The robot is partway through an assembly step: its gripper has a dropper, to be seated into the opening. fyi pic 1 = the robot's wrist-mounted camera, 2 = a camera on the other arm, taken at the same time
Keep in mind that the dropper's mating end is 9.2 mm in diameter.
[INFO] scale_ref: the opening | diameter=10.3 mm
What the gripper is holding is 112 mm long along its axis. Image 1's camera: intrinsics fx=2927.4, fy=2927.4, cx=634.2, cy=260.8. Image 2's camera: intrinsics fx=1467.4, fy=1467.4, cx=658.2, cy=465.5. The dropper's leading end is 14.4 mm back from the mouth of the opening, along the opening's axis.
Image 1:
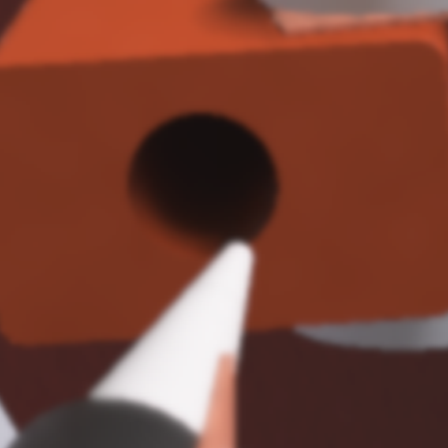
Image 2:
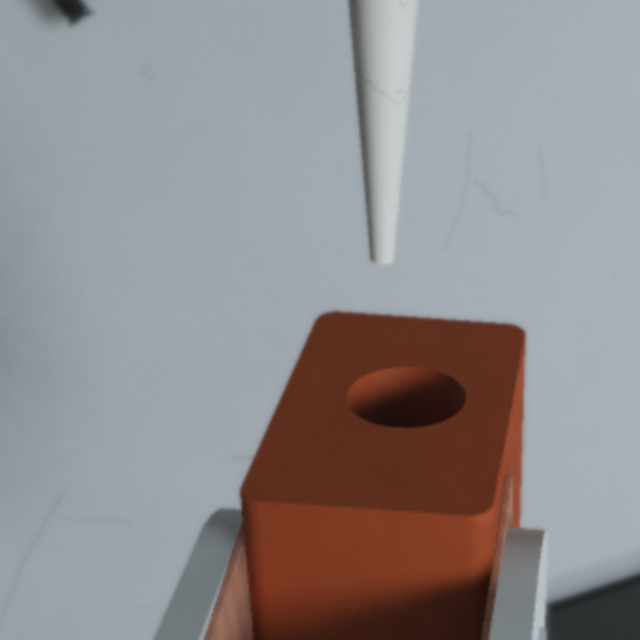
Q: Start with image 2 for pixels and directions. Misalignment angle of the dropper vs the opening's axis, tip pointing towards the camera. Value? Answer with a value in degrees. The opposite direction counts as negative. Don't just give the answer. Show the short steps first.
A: If it were straight, the dropper would be seen about 64° from end-on
It's seen about 68° from end-on
Its tail end leans 68 - 64 = 4° farther from the camera, so its tip points closer to the camera
Answer: 4

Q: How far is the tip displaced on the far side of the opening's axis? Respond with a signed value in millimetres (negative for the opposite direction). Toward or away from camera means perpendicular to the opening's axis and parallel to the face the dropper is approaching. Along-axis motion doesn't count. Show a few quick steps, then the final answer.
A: Image 2: tip at (381, 259), opening at (406, 396)
Image 1: tip at (236, 258), opening at (203, 185)
Let g be the gap along the axis, d the offset away from image 2's camera, and s the offset to the right in image 2
s ≈ -1.7 mm
In image 2 it looks 10.9 mm out along the axis: 0.86 g + 0.51 d = 10.9
In image 1 it looks 3.3 mm across the axis (right is positive): -0.86 d - 0.51 s = 3.3
Solving: g = 14.4 mm, d = -2.8 mm
Answer: -2.8
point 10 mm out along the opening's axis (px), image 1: (192, 224)
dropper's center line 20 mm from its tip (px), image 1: (193, 348)
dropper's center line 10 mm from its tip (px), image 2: (382, 137)
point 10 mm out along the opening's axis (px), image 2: (404, 293)
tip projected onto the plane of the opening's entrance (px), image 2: (386, 413)
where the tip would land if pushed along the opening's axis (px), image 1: (249, 199)
